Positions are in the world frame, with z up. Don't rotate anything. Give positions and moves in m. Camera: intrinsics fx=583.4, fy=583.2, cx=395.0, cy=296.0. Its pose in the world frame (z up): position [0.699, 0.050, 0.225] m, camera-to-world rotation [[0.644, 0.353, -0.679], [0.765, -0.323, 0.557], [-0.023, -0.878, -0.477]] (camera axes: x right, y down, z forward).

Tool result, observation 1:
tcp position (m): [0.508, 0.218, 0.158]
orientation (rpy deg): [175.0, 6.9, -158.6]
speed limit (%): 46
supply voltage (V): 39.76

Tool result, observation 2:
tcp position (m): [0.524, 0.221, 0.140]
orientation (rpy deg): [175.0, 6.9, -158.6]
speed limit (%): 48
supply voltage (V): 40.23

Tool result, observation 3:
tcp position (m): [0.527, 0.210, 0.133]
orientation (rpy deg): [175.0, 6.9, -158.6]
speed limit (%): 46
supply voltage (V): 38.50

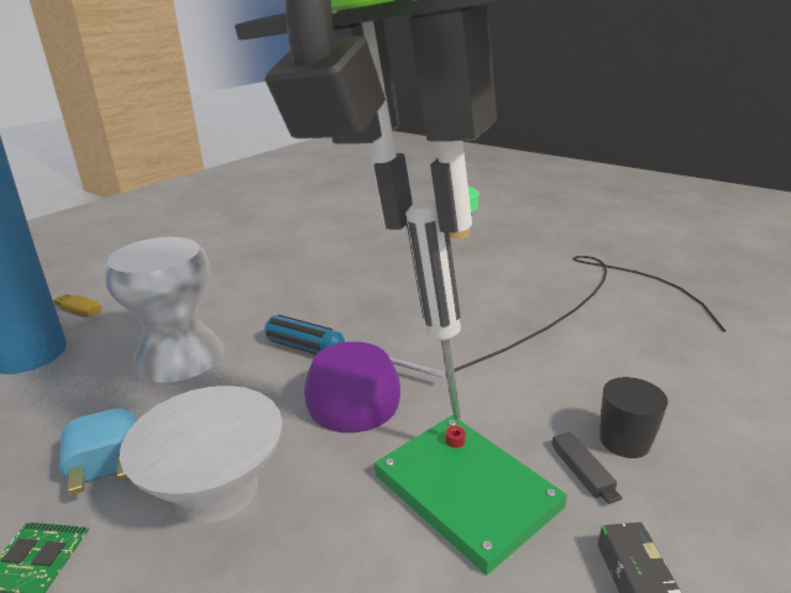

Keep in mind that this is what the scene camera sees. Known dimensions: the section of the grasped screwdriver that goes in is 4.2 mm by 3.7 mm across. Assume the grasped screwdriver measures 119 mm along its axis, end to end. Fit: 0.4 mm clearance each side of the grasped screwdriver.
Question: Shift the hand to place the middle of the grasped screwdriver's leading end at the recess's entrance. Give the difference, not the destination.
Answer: [0.000, -0.001, -0.009]

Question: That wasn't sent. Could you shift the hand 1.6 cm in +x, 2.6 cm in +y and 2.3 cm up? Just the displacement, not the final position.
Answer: [0.016, 0.026, 0.023]
